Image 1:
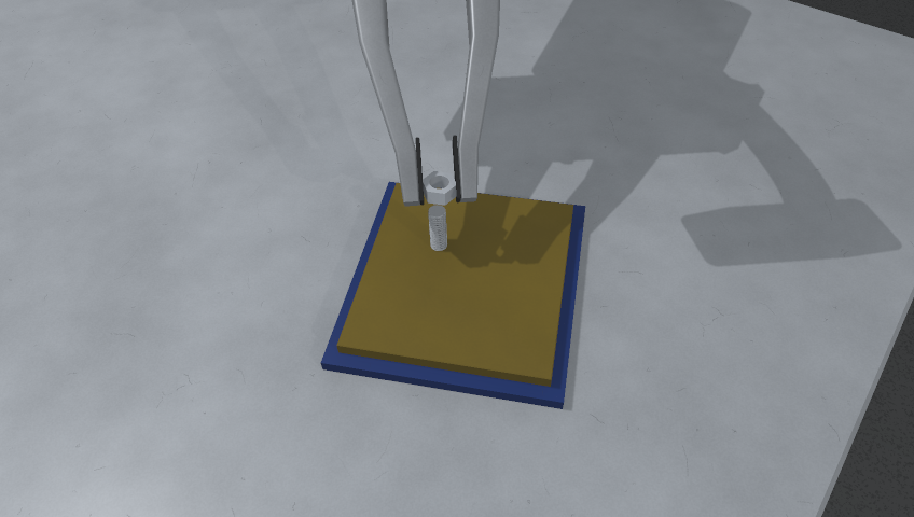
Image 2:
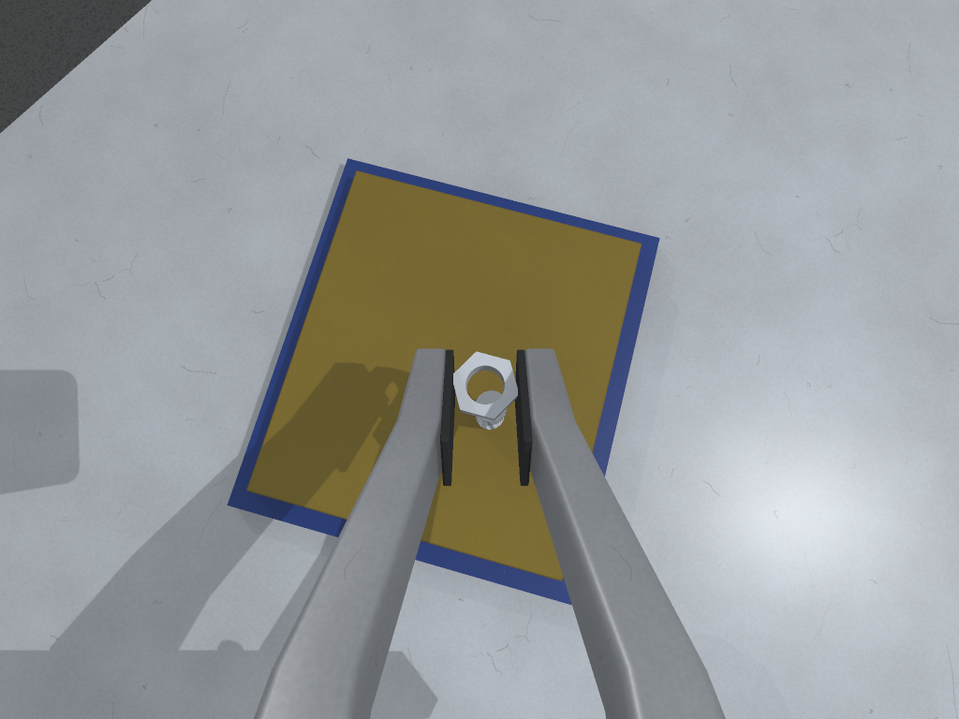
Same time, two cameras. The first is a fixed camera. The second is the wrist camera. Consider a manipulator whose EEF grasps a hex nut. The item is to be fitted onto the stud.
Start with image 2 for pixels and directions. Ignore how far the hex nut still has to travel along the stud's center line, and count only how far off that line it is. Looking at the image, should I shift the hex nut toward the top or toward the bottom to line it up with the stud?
Shift it toward the bottom of the image.

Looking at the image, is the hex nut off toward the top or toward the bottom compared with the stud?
It's off toward the top of the image.

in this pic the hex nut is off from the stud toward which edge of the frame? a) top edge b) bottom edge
a

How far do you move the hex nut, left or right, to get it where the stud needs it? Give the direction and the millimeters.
1.5 mm right

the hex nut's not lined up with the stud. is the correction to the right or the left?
to the right

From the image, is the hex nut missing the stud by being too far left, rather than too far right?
Yes
